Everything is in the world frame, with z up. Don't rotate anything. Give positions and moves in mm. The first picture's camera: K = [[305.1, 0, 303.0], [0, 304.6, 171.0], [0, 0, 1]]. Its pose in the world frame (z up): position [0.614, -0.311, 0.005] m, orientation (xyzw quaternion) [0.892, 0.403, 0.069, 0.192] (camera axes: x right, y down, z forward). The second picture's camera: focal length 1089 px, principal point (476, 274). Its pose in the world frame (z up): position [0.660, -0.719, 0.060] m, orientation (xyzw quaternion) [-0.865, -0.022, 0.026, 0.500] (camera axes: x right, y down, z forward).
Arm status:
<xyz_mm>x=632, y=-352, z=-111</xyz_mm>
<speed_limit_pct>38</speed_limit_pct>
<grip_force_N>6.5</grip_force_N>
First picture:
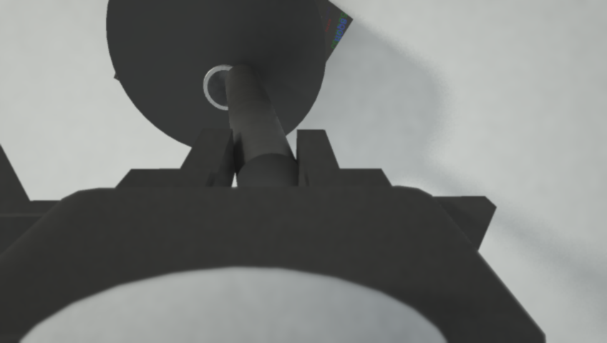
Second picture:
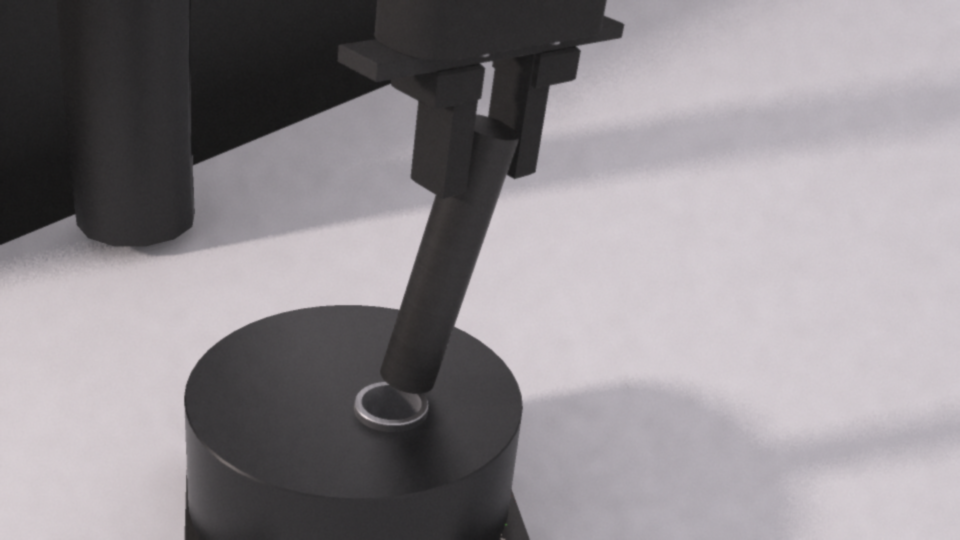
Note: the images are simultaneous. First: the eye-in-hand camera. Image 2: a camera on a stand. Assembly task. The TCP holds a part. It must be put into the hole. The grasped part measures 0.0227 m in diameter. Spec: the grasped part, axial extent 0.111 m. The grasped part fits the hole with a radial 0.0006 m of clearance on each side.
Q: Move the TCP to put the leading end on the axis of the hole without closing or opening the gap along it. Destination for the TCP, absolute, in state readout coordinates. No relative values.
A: x=628, y=-364, z=-110
